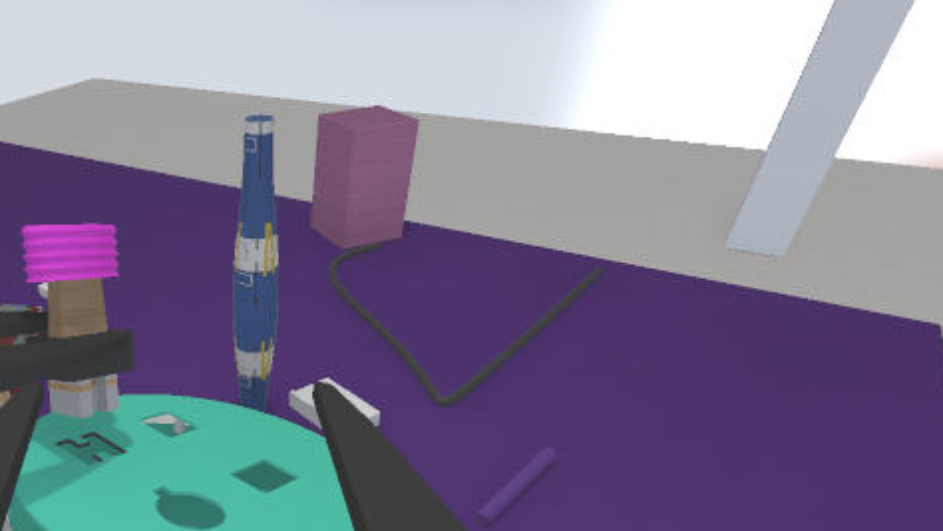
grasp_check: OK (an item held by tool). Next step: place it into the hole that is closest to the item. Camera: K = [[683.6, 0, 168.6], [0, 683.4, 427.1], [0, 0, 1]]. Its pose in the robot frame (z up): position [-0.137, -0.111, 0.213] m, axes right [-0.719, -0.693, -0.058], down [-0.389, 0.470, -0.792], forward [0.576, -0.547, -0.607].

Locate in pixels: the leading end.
(85, 410)
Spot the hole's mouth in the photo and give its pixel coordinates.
(91, 447)
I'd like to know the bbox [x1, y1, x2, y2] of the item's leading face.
[55, 404, 114, 418]
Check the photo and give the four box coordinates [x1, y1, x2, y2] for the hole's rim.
[58, 432, 123, 463]
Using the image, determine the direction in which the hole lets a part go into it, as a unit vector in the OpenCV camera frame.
[-0.15, 0.90, 0.42]
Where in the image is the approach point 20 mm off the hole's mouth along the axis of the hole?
(96, 400)
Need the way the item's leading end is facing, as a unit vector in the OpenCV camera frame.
[0.05, 0.97, 0.24]
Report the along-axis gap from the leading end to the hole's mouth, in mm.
14.2 mm
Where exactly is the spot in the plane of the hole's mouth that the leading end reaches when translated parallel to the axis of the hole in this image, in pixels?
(81, 443)
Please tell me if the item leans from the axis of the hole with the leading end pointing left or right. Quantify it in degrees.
right, 10.6 degrees
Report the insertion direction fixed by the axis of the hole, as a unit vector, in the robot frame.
[0.00, 0.30, -0.95]
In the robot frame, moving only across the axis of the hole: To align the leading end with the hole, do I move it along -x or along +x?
-x
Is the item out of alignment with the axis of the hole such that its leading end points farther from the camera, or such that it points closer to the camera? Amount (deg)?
closer, 11.6 degrees
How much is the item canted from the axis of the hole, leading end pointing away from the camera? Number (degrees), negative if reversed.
-11.6
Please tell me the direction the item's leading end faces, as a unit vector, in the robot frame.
[-0.27, 0.29, -0.92]
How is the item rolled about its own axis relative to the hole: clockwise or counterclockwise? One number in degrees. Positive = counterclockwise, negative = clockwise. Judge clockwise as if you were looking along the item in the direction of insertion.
-1.5
